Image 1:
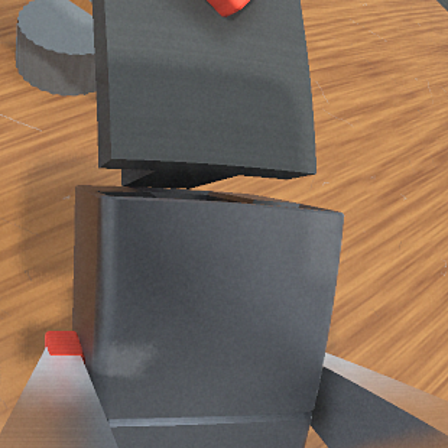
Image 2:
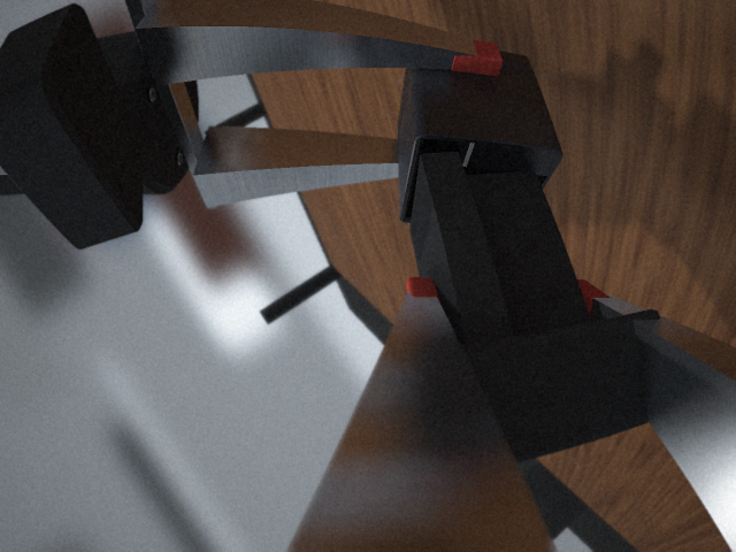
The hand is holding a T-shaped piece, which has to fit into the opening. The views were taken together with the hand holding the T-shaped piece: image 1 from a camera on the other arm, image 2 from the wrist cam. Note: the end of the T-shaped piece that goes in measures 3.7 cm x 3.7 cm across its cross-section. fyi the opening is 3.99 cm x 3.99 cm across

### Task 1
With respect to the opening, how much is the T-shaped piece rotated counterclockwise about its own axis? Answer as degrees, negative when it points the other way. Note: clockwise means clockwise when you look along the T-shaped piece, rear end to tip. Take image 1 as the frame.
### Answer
3
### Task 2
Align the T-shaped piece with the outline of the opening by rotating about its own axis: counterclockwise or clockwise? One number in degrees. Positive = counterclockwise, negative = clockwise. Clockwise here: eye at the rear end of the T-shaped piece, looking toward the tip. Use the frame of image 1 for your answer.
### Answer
-3
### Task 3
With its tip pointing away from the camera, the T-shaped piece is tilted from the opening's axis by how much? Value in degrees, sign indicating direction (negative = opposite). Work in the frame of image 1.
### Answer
-8
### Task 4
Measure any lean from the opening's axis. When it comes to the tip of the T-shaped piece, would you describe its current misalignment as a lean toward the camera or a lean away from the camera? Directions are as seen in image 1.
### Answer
Toward
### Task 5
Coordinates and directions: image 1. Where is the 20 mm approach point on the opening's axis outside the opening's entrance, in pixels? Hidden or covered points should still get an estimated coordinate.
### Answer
(198, 95)
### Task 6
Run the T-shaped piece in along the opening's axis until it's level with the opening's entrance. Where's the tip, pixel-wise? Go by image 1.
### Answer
(183, 193)
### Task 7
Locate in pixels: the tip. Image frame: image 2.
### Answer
(473, 191)
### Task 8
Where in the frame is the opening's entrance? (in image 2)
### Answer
(475, 189)
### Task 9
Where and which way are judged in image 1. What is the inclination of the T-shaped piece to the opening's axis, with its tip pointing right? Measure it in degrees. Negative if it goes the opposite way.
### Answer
4
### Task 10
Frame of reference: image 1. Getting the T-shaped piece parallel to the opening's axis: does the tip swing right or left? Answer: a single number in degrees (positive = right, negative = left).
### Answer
-4
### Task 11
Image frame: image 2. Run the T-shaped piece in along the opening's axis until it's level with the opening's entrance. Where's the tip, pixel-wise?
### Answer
(472, 183)
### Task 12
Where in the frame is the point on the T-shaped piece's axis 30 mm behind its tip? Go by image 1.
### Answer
(176, 34)
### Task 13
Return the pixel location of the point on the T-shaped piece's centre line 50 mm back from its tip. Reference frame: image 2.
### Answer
(518, 347)
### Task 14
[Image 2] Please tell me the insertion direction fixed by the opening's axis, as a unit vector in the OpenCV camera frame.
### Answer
[0.02, -0.90, 0.44]
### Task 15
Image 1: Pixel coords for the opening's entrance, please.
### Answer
(195, 193)
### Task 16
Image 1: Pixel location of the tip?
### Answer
(184, 177)
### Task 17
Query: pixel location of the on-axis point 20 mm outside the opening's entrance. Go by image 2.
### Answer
(482, 244)
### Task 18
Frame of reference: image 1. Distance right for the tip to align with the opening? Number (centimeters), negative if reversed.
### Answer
0.2
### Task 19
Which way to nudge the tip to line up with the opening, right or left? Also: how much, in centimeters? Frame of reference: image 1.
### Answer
right, 0.2 cm
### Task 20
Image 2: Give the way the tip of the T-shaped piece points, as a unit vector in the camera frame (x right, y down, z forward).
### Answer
[-0.14, -0.89, 0.44]
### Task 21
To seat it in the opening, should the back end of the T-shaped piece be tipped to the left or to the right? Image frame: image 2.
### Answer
left
